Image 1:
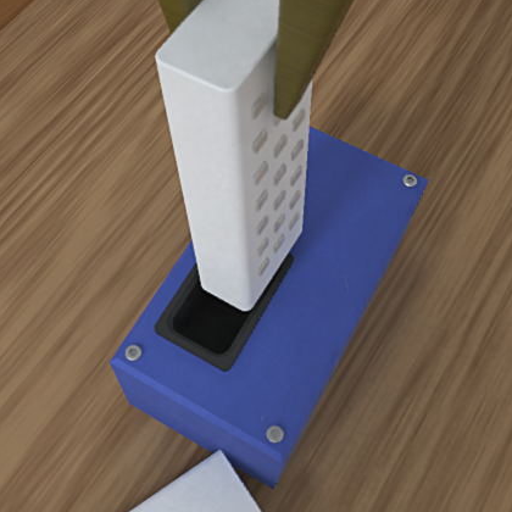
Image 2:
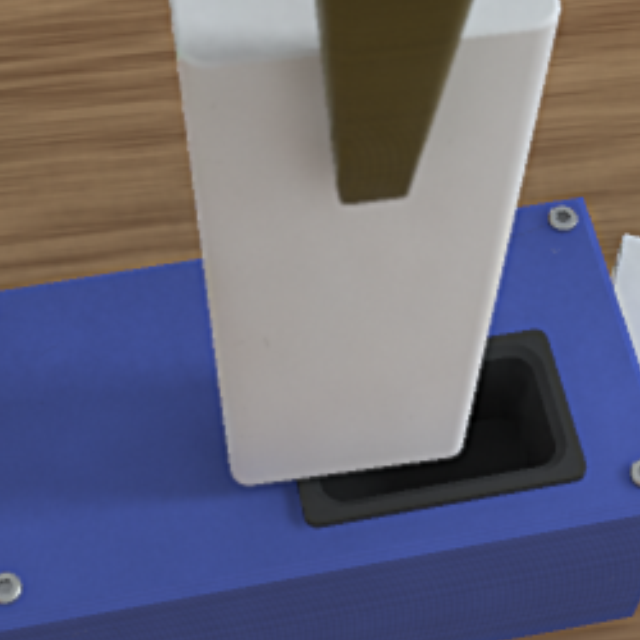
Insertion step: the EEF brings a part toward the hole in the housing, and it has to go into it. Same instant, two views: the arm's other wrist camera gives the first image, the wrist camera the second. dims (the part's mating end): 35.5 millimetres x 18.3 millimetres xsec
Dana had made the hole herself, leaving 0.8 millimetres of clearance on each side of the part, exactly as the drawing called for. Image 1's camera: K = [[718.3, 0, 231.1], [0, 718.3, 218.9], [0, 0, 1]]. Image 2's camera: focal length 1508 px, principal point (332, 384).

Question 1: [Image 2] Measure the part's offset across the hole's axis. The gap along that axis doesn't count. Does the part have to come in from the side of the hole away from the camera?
No
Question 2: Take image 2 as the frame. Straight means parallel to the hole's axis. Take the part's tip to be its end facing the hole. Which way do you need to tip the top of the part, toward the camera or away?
away
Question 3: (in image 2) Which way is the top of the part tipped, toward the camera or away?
toward
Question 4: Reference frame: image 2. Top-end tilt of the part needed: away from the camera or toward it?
The top end needs tilting 3° away from the camera.
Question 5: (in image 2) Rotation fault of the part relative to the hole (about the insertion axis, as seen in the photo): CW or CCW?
CW
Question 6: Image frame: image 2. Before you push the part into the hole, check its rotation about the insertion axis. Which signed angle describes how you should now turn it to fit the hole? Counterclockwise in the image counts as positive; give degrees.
+2°
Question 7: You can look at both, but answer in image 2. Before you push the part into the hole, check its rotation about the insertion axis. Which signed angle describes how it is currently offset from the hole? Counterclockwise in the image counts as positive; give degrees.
-2°
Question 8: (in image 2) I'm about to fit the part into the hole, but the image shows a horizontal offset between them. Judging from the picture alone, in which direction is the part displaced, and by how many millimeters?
Left, 14 mm.
